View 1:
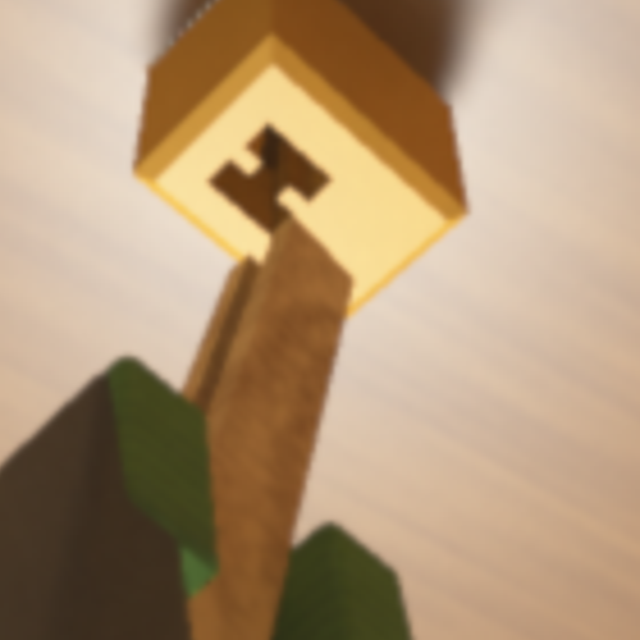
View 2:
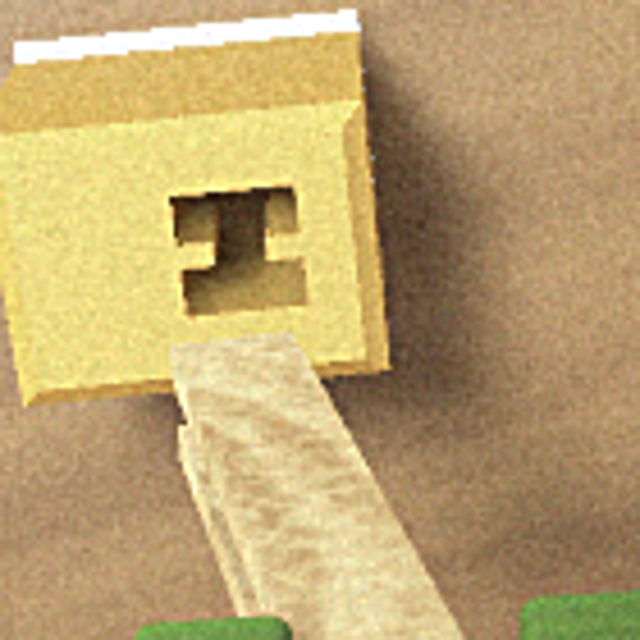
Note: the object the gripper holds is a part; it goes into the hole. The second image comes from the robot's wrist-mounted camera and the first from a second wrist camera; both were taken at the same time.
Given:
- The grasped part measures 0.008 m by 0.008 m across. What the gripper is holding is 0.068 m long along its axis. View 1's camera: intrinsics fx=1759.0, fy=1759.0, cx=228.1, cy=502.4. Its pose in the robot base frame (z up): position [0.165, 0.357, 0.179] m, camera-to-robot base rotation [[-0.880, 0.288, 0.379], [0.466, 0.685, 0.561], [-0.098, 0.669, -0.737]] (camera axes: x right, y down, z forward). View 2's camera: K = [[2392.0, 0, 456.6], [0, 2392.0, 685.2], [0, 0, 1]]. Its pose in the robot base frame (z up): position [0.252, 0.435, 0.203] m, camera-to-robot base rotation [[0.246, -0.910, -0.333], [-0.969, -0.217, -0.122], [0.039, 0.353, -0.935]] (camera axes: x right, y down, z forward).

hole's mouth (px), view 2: (240, 251)
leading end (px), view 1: (292, 273)
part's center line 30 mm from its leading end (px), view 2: (316, 572)
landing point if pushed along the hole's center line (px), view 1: (291, 159)
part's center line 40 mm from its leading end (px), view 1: (221, 495)
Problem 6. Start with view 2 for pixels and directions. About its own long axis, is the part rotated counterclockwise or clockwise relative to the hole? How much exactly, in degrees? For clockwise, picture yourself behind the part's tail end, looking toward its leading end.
clockwise, 2°
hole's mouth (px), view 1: (269, 180)
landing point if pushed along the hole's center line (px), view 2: (245, 293)
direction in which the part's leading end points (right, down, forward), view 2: [-0.23, -0.43, 0.87]
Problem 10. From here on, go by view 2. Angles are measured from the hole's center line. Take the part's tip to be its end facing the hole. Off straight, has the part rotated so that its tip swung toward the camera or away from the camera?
Away from the camera
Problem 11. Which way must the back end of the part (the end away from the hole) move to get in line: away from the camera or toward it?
Away from the camera
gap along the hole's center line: 22.2 mm
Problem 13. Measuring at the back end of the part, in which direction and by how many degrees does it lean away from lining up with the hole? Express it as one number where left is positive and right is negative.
-10°
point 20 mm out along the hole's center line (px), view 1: (268, 283)
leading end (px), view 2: (235, 395)
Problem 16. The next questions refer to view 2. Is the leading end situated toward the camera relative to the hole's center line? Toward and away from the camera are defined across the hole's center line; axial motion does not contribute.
no
